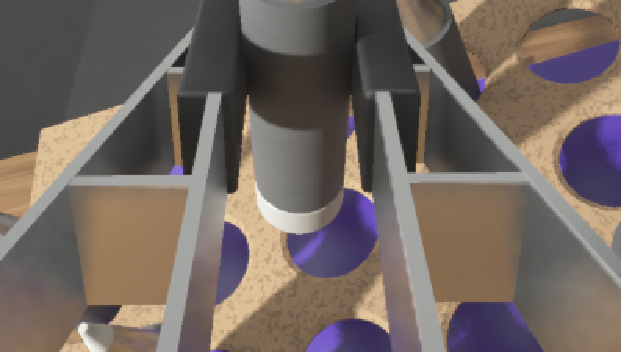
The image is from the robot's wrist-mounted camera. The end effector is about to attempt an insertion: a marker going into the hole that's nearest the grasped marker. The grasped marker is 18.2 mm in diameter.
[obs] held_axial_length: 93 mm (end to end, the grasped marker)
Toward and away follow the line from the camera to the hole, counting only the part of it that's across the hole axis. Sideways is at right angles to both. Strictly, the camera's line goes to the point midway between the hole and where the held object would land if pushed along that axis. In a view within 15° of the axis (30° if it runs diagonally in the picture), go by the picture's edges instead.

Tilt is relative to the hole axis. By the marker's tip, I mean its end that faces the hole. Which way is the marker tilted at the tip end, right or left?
Left

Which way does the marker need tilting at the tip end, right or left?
Right

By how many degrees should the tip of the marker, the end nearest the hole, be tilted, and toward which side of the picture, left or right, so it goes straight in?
18° to the right

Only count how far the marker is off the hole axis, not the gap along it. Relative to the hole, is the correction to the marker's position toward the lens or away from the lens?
Away from the lens
